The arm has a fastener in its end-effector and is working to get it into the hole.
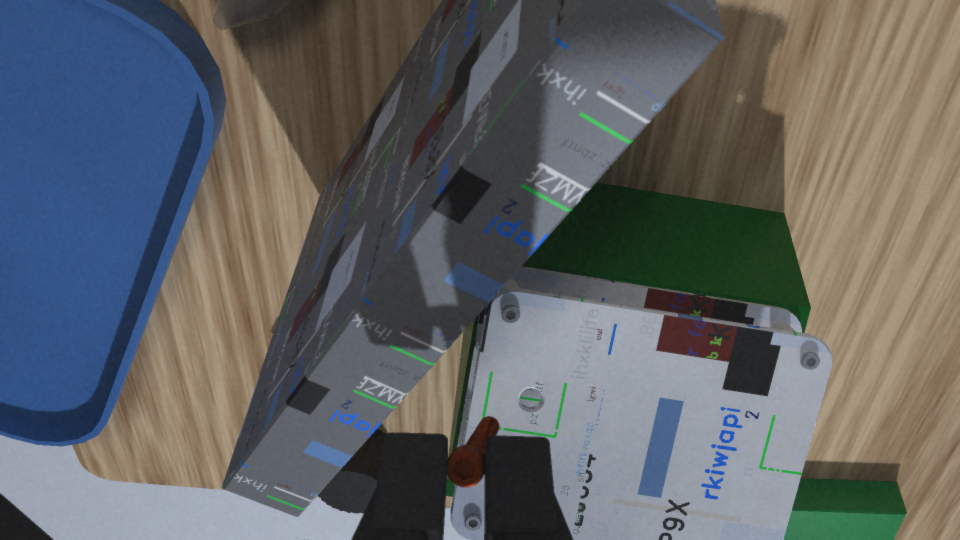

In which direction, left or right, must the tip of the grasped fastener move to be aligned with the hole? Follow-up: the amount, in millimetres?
right, 9.0 mm
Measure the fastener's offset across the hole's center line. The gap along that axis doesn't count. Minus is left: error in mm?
-9.0 mm
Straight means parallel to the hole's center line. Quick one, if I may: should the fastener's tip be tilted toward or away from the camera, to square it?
Toward
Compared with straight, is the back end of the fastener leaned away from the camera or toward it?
Toward the camera
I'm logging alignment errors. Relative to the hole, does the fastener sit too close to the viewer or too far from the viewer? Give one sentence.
It sits too close to the viewer.
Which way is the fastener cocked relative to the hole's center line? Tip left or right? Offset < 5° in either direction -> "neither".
right
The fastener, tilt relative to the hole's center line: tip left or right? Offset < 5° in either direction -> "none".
right
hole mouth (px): (531, 399)
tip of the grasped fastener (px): (489, 426)
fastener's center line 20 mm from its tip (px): (474, 451)
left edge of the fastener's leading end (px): (479, 426)
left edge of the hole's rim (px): (519, 400)
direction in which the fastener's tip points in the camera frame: [0.13, -0.04, 0.99]
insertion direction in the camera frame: [0.00, -0.26, 0.97]
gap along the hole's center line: 30.0 mm
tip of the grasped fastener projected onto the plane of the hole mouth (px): (487, 369)
